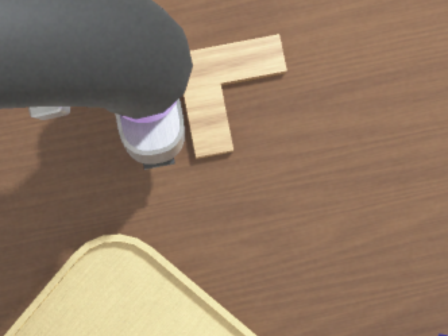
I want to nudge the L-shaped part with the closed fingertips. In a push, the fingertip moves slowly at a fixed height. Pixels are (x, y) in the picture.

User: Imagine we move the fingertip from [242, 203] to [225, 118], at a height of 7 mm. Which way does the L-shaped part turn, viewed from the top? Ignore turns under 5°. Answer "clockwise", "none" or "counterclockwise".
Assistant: none
